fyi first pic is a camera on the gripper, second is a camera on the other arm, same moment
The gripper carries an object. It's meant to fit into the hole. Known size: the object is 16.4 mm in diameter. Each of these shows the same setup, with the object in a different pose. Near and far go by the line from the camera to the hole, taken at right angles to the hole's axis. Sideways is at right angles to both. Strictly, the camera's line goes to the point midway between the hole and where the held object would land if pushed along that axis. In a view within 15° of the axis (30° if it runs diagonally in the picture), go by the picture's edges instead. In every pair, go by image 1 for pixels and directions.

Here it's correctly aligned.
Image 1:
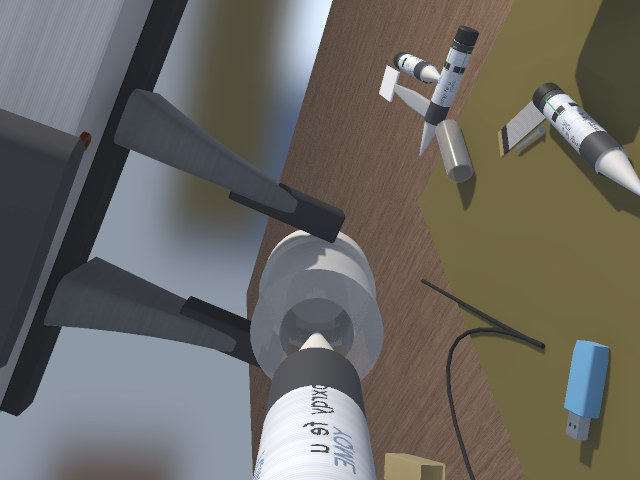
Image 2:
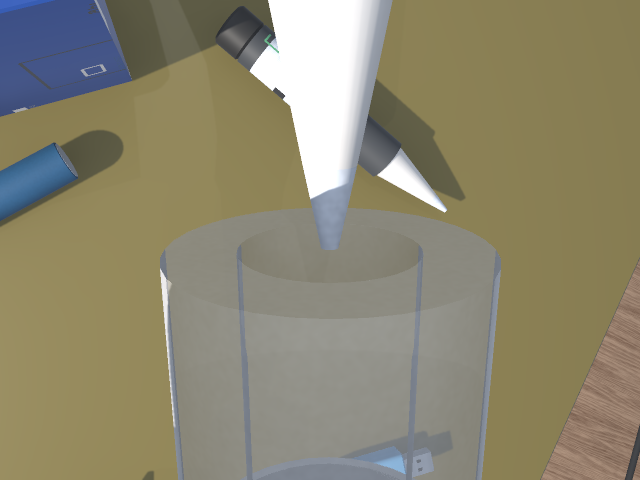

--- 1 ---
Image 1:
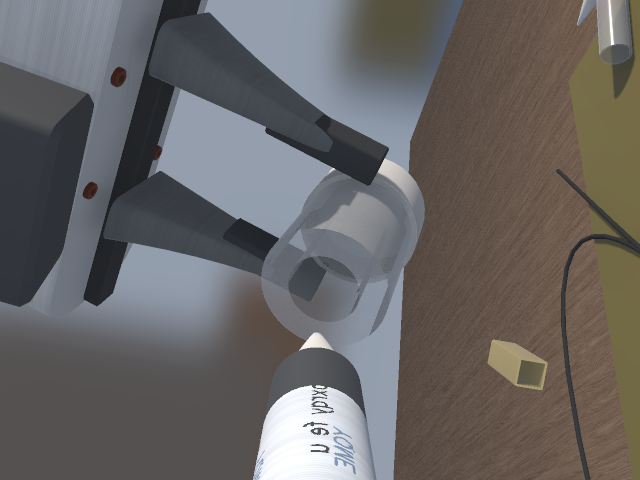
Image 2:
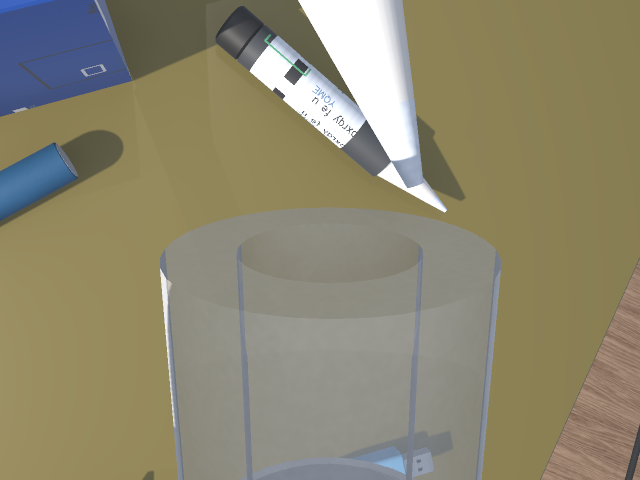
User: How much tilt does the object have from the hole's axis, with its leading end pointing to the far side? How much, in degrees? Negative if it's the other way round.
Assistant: 20
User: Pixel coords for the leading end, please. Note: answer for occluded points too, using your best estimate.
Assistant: (316, 334)
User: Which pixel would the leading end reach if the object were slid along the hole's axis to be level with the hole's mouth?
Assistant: (323, 322)

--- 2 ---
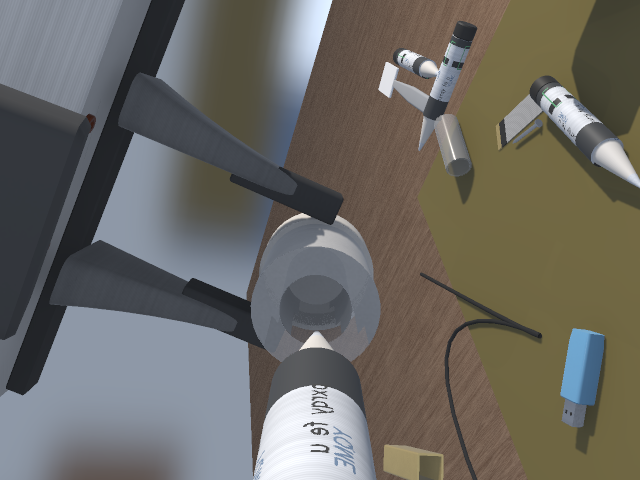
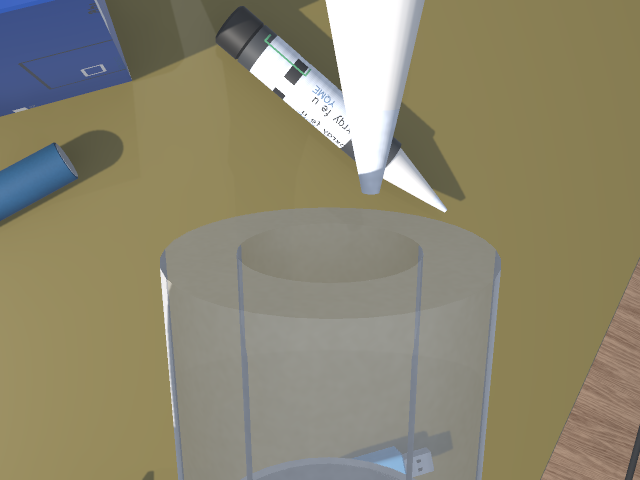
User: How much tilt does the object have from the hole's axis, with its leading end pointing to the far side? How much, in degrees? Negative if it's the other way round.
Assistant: 0
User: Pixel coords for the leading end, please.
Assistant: (316, 334)
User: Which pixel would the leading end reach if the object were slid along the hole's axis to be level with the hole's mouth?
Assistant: (316, 327)

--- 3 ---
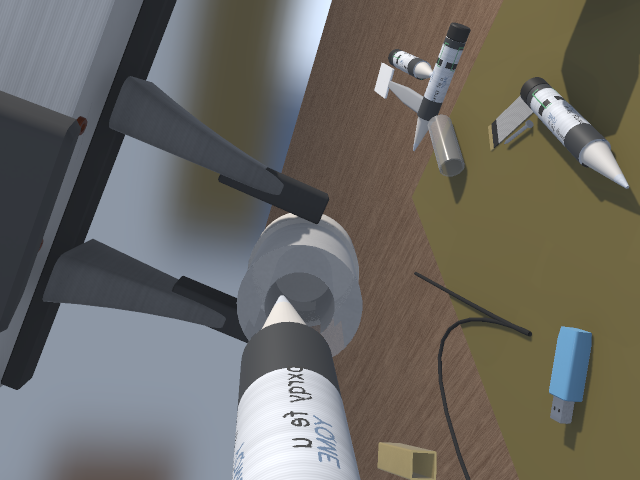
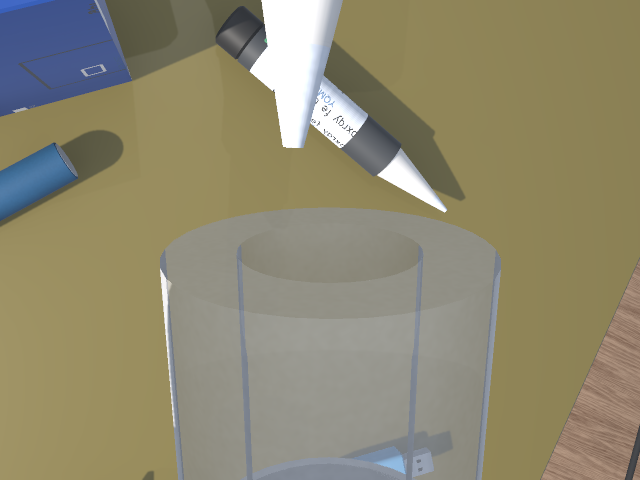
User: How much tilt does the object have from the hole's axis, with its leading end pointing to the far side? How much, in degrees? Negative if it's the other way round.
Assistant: -6
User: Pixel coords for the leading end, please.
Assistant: (282, 298)
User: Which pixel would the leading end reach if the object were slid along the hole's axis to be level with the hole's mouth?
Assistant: (284, 287)

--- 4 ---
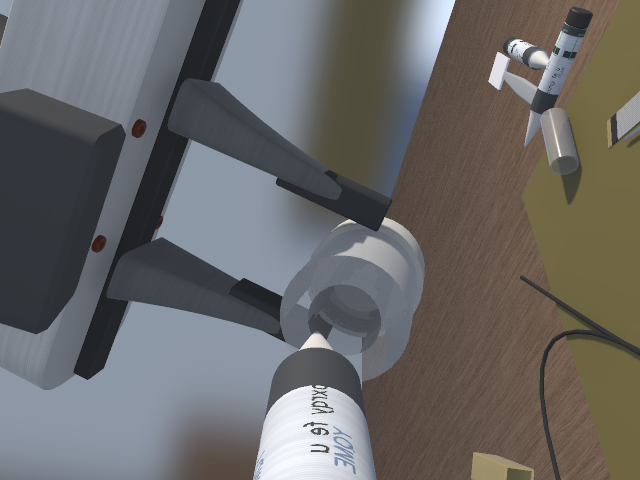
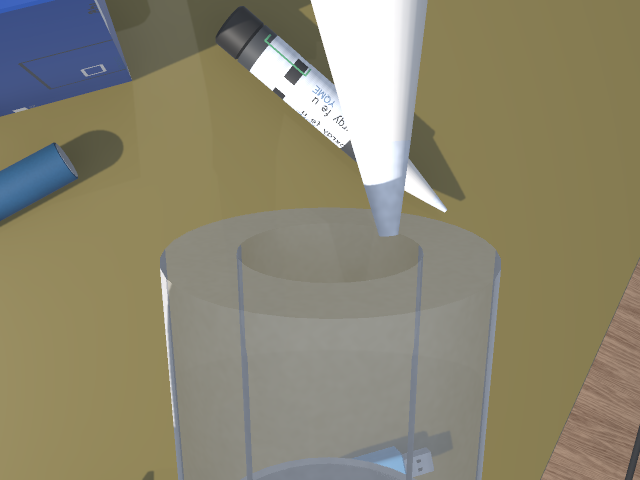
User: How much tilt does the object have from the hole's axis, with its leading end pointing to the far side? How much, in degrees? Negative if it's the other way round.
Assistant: 6
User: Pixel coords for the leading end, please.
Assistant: (316, 334)
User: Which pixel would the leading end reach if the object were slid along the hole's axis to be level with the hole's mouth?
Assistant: (319, 330)

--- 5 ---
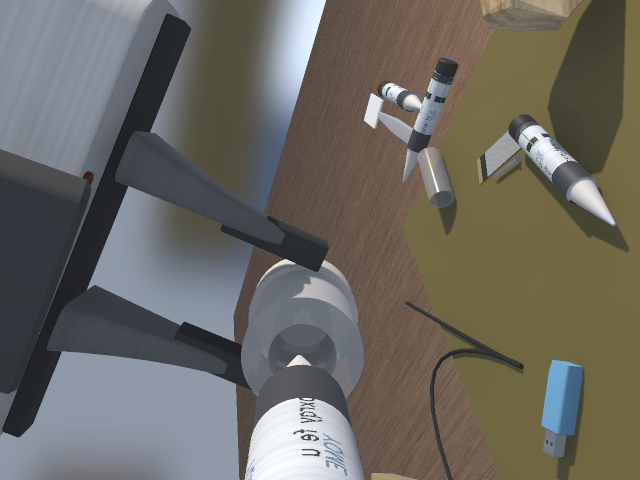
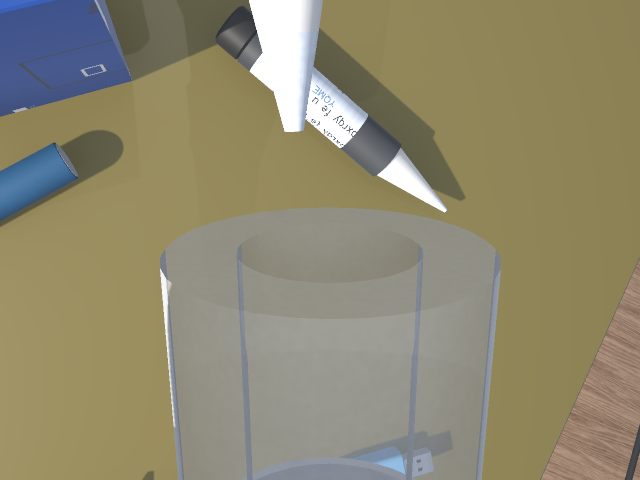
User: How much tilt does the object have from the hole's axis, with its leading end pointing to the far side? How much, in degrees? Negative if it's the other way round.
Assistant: 2
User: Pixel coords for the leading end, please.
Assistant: (299, 358)
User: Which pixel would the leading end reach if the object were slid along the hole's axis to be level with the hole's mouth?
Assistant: (299, 343)
